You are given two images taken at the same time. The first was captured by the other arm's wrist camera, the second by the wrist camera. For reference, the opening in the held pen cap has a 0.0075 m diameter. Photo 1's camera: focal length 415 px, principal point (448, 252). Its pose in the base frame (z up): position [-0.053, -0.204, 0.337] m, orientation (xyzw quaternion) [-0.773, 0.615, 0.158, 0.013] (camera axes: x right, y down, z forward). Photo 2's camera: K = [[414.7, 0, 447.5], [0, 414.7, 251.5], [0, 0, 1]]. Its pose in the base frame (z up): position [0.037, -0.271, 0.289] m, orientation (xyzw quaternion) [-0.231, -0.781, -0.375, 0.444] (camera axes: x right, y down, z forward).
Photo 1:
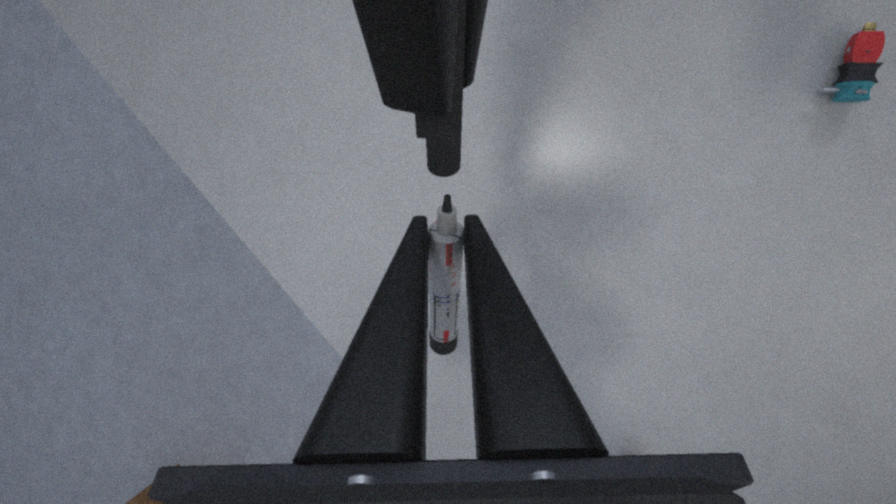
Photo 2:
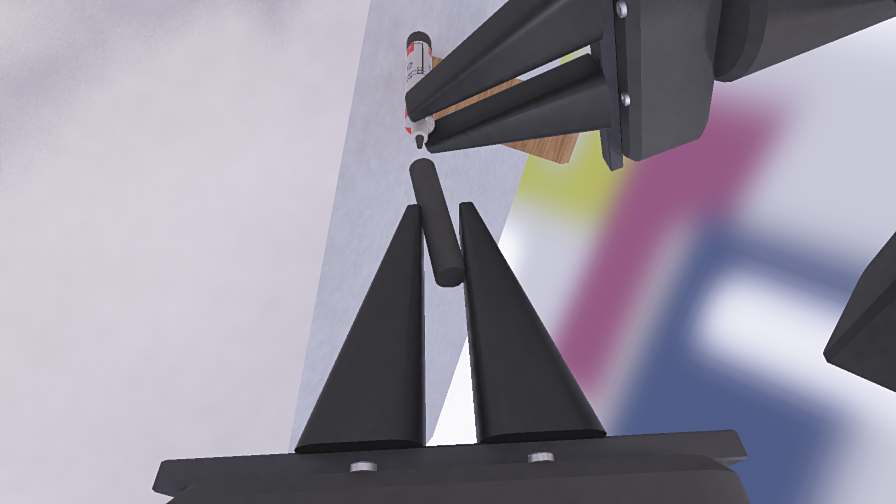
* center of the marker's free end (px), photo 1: (447, 196)
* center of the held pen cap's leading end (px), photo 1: (443, 166)
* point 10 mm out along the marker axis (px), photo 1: (448, 167)
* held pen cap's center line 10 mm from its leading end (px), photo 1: (443, 137)
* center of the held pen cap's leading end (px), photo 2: (422, 168)
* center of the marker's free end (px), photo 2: (419, 147)
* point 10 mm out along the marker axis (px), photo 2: (419, 164)
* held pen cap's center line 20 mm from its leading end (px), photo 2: (432, 206)
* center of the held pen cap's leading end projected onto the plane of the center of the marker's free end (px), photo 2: (421, 149)
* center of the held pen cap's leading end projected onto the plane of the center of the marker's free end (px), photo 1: (443, 196)
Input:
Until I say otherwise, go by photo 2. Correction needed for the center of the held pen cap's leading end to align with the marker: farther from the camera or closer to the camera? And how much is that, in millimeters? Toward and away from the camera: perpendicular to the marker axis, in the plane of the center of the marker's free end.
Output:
1 mm closer
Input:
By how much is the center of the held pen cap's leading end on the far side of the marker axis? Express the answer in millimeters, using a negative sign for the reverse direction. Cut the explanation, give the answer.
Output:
1
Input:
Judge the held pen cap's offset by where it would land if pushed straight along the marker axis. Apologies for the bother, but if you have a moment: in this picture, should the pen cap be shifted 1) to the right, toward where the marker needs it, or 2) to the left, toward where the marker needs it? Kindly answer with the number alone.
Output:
2
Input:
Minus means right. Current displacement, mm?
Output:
-1 mm
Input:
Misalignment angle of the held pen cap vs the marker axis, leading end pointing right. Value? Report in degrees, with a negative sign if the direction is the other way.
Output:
-9
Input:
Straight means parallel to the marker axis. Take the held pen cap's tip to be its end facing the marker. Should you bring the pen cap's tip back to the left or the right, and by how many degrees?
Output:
The right, 9°
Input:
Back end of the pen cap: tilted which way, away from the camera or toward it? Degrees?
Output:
Toward the camera, 3°
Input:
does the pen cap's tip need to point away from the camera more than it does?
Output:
no
